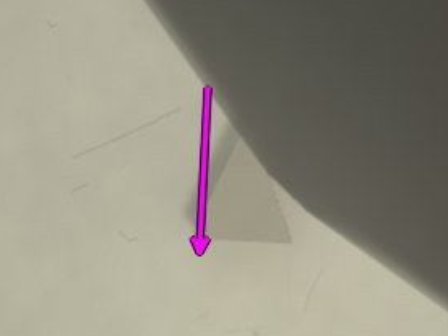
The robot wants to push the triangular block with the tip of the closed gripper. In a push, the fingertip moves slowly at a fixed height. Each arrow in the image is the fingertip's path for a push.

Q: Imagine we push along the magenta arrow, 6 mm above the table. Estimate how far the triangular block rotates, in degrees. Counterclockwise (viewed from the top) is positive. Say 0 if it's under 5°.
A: 19
